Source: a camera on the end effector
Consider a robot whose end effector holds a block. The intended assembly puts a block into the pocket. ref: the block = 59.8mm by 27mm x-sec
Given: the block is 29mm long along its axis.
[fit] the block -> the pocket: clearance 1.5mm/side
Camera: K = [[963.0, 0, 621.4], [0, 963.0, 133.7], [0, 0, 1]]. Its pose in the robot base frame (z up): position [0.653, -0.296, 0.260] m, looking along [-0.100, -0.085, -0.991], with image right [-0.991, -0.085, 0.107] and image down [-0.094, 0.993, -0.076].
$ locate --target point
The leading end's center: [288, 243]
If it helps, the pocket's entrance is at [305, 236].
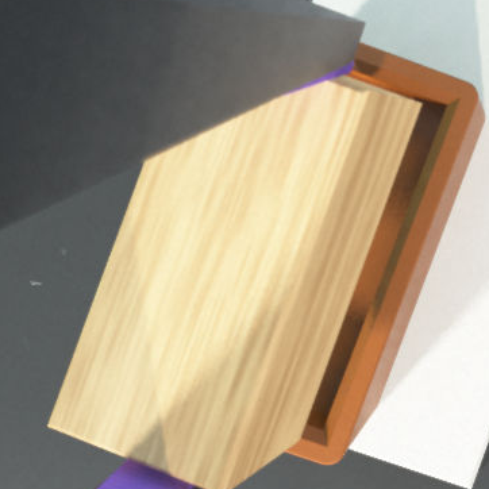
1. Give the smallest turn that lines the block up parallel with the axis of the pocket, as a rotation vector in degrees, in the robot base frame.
[3, -9, 0]

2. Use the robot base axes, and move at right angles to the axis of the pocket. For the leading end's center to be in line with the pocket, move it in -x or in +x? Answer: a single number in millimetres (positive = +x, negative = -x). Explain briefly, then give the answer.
Move right ≈ 0.4 mm, along [-1.00, -0.09, 0.00]
Move down in the image ≈ -0.8 mm, along [-0.09, 1.00, 0.00]
x: 0.4 × -1.0 + -0.8 × -0.09 = -0.3 mm
So: -0.3

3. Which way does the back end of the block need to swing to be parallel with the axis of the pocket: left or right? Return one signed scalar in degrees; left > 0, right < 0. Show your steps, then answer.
Leading end at [288, 243]
20 mm back along its center line: [234, 253]
If it were straight, that would be at [257, 248]
The difference has a component of 22.9 px left
At about 6.99 px/mm, that's 22.9 / 6.99 = 3.3 mm
Its back end leans asin(3.3 / 20) = 9° that way, so its leading end points right
So: -9

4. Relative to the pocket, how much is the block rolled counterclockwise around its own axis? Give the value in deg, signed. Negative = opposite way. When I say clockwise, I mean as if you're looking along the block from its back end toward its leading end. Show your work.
Across its leading end, its midline runs from [229, 406] to [348, 81]
Matched to the pocket, that would run from [229, 406] to [348, 81]
So it's rolled about 0°
So: 0

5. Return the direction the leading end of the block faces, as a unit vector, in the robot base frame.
[-0.16, -0.05, -0.99]

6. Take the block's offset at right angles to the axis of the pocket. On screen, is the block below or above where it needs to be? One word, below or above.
below

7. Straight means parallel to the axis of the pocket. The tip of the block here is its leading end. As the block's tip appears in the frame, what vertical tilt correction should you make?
Tip tilted down
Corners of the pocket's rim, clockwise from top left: [290, 46], [446, 103], [320, 432], [156, 377]
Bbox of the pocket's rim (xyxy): [156, 46, 446, 432]
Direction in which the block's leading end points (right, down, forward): [0.06, 0.04, 1.00]
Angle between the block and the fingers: 12°

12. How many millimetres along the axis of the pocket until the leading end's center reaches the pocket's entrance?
Can't tell exactly when looking along the axis: roughly 8 to 27 mm. A look from the side would help.
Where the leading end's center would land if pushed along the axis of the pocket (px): [302, 241]
